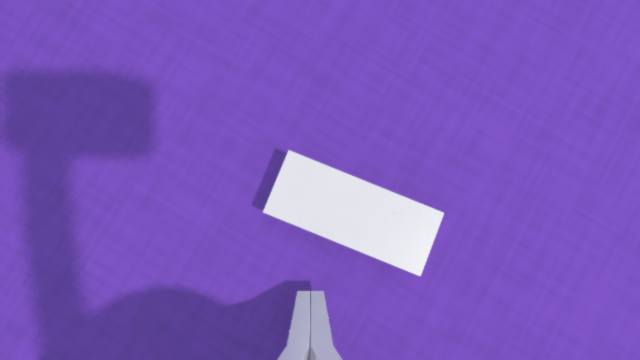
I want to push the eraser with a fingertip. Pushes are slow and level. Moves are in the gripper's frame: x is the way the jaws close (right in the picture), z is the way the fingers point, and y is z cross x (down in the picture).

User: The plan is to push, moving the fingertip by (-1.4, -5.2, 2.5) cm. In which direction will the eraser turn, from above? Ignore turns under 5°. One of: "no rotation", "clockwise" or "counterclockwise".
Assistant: clockwise

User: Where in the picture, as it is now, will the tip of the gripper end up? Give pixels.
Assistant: (270, 146)
